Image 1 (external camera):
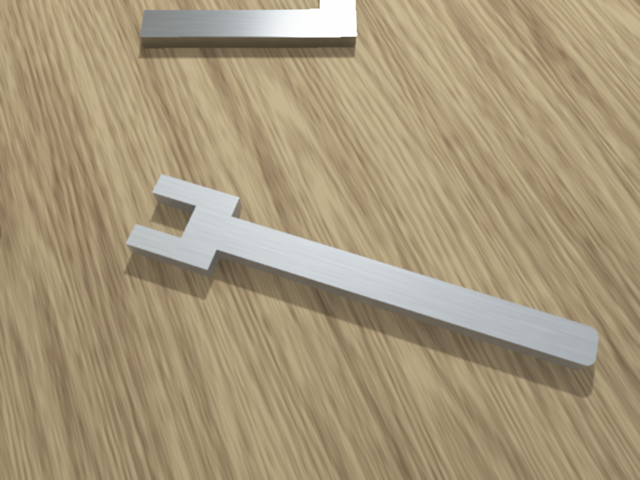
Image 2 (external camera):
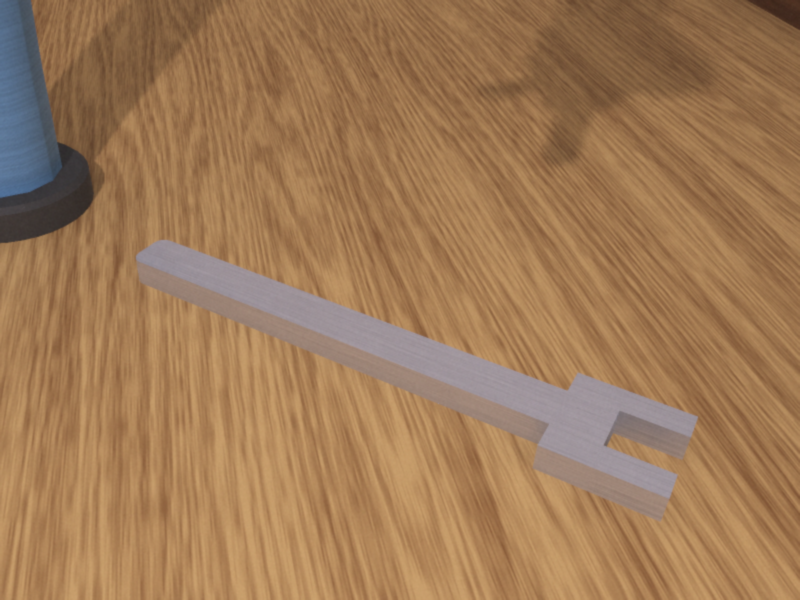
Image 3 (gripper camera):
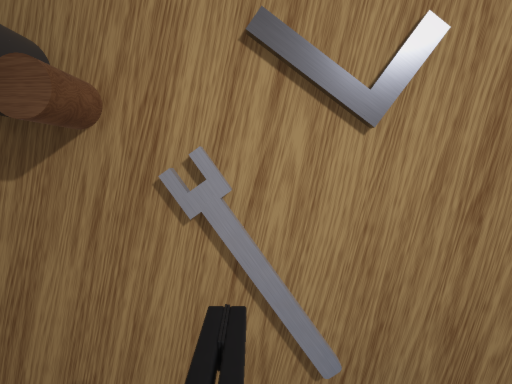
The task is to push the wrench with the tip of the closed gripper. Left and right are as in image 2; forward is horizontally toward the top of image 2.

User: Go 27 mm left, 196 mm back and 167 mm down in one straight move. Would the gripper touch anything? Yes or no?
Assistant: No
